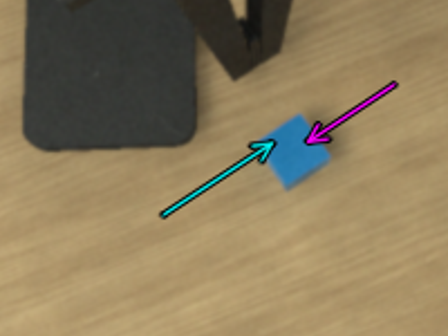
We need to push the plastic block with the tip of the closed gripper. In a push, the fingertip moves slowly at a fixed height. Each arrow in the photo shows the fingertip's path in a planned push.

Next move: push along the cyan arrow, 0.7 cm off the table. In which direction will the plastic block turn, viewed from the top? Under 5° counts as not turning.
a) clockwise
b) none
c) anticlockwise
a
